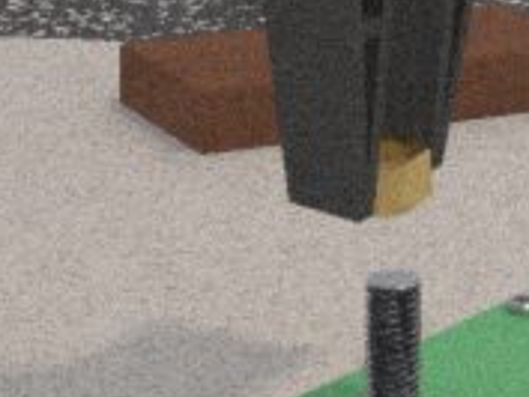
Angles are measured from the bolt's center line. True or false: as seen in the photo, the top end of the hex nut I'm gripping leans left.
True
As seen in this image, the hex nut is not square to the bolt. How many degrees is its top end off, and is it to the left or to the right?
6 degrees, to the left
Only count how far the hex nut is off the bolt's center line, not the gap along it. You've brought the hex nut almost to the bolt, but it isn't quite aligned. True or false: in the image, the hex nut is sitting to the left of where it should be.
True
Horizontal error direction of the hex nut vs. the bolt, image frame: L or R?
L
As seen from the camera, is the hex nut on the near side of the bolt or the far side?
near
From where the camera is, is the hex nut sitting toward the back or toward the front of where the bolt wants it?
front
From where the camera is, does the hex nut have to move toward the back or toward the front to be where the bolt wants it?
back
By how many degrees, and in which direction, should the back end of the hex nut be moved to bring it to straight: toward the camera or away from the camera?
5°, away from the camera
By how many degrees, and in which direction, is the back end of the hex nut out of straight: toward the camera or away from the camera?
5°, toward the camera
